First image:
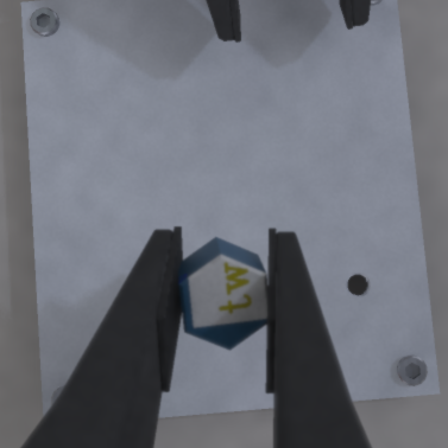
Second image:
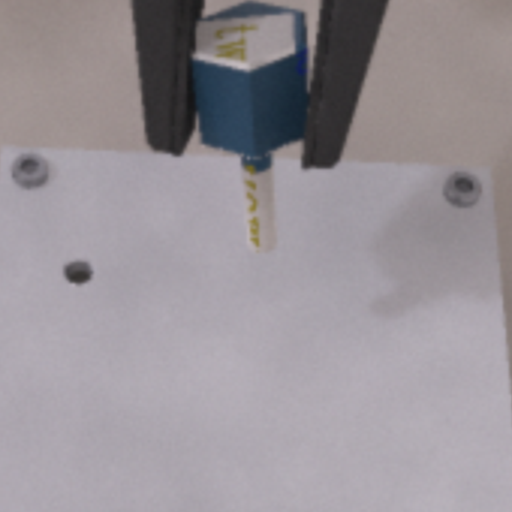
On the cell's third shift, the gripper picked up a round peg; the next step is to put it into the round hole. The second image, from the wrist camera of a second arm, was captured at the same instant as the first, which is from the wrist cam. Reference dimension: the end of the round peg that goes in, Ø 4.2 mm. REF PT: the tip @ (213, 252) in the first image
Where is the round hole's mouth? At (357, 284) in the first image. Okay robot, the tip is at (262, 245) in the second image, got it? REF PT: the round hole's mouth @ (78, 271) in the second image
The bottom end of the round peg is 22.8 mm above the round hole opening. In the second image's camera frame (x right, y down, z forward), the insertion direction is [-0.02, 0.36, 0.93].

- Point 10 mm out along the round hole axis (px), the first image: (361, 285)
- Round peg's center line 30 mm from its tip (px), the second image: (249, 44)
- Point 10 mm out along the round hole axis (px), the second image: (74, 235)
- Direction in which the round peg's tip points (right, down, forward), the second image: [0.11, 0.61, 0.78]
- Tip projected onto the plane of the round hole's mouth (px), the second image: (248, 326)
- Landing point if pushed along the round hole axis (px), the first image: (225, 254)

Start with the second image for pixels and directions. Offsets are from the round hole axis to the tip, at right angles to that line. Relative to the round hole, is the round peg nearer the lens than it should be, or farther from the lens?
Nearer

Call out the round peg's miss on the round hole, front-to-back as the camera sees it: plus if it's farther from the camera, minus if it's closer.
-9.9 mm

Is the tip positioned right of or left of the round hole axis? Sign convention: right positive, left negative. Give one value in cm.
2.80

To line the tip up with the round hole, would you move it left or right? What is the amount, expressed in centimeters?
Left, 2.80 cm

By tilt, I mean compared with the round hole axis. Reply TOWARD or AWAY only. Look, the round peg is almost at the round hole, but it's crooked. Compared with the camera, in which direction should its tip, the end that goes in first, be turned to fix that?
AWAY

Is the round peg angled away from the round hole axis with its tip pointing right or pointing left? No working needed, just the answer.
Right

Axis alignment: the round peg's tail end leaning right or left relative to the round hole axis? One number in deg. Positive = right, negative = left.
-8

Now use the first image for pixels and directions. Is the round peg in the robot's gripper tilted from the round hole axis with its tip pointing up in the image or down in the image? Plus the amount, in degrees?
Up, 16 degrees

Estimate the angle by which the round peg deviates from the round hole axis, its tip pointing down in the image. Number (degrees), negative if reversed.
-16
